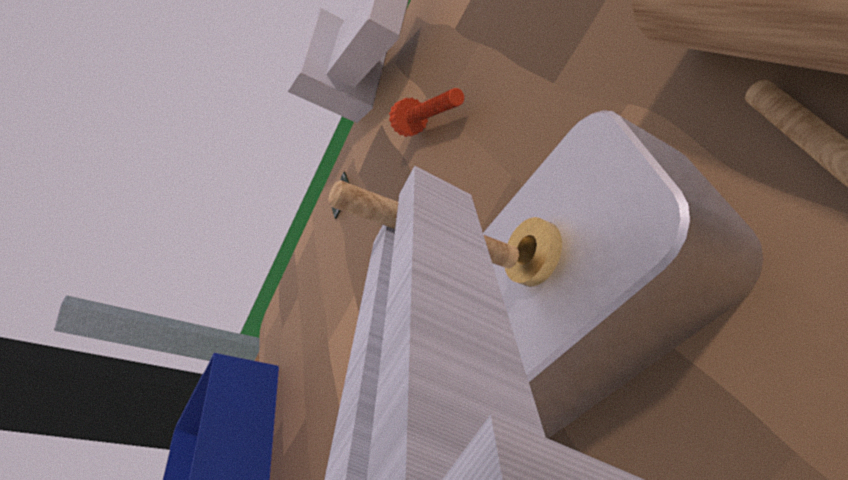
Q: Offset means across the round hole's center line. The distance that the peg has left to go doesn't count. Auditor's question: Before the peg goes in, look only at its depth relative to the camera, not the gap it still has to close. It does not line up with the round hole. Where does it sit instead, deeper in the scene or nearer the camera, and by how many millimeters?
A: Deeper in the scene, 0.7 mm
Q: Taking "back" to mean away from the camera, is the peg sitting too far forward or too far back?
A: too far back
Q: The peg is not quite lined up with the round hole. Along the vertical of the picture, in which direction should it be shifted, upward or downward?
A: Upward
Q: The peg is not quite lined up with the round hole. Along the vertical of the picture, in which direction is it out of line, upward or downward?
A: Downward
